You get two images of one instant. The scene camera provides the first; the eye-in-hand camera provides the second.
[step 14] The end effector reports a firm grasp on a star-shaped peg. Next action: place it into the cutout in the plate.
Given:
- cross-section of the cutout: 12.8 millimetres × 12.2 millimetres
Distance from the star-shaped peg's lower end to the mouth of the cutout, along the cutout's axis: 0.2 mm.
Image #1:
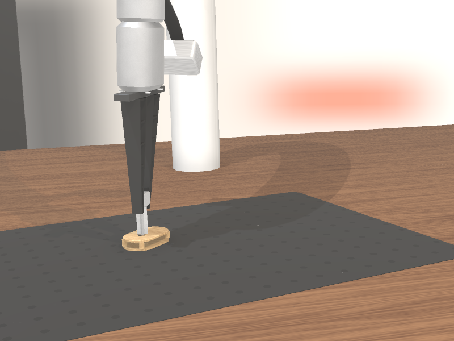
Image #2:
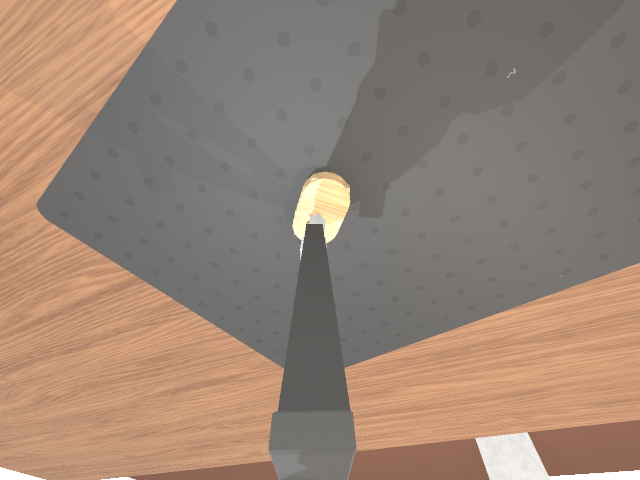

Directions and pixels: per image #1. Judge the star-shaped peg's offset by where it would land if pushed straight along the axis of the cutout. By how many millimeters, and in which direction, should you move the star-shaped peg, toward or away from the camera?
1.2 mm toward the camera

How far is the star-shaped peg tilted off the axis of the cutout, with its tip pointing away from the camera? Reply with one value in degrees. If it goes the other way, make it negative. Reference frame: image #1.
0.4

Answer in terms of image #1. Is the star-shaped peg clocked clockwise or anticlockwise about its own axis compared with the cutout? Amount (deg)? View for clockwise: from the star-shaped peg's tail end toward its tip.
anticlockwise, 17.9 degrees

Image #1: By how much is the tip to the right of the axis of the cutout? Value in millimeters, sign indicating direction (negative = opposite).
1.5

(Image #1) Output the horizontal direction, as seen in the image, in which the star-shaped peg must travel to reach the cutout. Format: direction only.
left
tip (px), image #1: (142, 233)
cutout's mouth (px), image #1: (141, 234)
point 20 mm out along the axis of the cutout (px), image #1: (140, 214)
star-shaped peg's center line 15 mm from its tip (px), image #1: (141, 218)
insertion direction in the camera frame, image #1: [0.03, 0.98, 0.18]
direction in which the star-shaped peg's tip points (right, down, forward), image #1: [0.03, 0.98, 0.19]
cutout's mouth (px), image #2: (315, 220)
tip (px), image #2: (317, 219)
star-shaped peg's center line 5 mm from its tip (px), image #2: (316, 223)
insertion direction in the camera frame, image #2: [0.04, -0.60, 0.80]
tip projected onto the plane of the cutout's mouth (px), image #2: (317, 218)
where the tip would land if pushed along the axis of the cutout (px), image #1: (142, 234)

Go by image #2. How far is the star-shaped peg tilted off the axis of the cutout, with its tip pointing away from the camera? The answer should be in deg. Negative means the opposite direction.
-0.5
